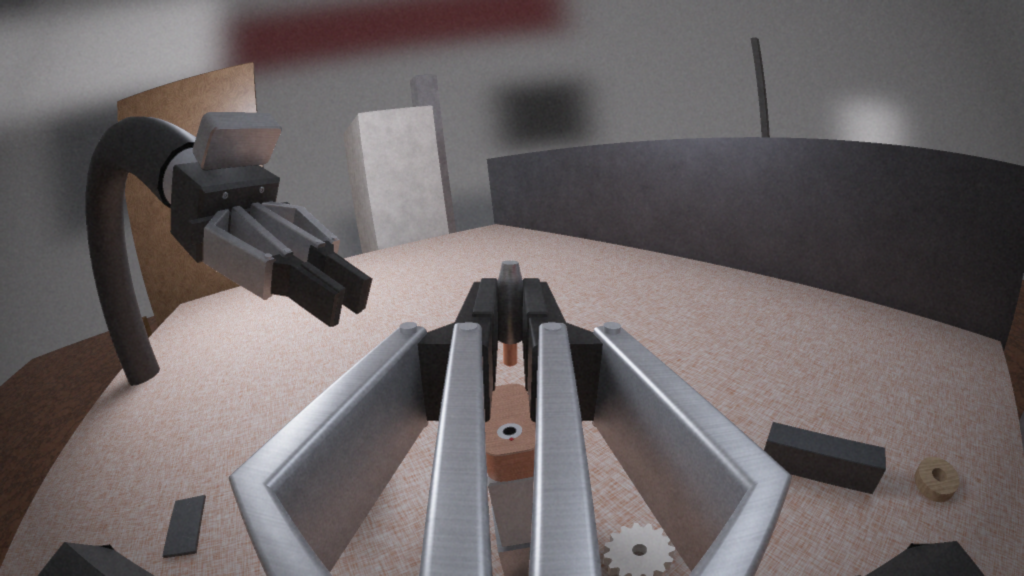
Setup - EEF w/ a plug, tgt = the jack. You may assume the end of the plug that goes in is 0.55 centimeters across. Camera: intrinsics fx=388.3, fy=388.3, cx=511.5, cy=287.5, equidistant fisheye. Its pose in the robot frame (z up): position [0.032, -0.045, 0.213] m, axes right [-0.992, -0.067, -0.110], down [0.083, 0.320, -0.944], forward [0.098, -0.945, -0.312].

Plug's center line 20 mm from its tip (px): [510, 316]
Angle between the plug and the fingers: 90 deg
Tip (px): [510, 364]

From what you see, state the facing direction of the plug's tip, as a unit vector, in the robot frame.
[0.11, 0.02, -0.99]
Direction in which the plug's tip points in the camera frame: [0.00, 0.95, 0.31]
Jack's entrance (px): [509, 431]
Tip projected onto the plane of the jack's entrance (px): [519, 435]

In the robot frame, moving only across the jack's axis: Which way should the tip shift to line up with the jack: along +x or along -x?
+x

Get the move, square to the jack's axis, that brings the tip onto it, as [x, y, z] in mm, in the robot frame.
[4.6, -3.1, 0.0]
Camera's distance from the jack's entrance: 17.6 cm
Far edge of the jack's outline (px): [509, 426]

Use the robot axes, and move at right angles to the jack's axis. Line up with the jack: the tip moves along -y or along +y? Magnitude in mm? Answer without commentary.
3 mm -y
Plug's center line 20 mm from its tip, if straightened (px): [504, 317]

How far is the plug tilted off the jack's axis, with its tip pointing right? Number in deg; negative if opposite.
-6

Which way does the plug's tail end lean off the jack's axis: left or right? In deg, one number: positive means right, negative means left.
6
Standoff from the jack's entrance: 36 mm

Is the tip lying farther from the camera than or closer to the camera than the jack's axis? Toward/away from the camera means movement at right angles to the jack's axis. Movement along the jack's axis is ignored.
Closer

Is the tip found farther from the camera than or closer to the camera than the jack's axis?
Closer

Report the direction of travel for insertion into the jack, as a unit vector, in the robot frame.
[0.00, 0.00, -1.00]
